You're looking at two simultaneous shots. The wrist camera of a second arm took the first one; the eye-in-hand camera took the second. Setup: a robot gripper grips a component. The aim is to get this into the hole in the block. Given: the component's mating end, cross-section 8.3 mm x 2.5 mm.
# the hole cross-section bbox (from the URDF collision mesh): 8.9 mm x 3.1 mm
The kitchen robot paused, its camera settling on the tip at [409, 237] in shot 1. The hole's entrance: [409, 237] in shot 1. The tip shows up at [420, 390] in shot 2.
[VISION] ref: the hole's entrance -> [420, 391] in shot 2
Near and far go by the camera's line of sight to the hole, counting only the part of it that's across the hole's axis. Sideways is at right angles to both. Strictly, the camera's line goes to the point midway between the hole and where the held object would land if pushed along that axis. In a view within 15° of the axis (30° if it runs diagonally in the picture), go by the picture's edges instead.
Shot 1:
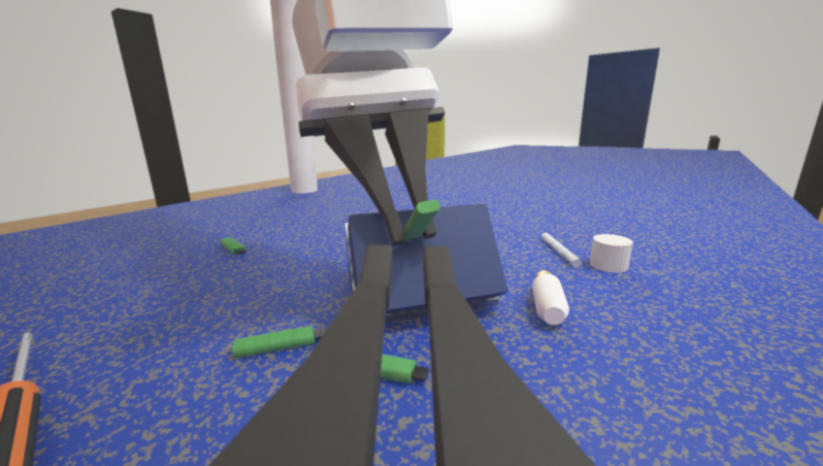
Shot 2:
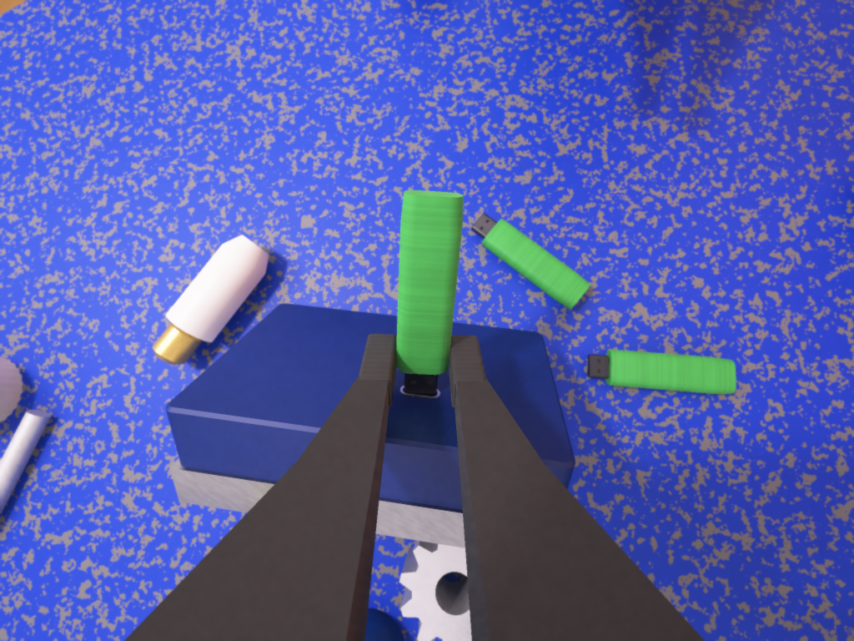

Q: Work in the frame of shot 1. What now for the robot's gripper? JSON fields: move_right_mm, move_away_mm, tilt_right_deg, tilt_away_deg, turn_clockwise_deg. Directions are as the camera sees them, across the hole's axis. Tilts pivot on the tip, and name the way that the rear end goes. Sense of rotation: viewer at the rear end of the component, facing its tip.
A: {"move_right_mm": 0.0, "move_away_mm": 0.1, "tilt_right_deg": 0, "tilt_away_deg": 0, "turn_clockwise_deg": 8}
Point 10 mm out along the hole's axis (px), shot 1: [412, 232]
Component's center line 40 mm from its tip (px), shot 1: [424, 212]
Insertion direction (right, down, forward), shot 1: [-0.20, 0.33, 0.92]
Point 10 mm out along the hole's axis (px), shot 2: [422, 357]
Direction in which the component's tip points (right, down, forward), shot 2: [-0.06, 0.89, 0.44]
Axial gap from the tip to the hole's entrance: 0.2 mm
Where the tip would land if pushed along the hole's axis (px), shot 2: [420, 391]
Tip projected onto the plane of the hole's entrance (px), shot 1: [409, 237]
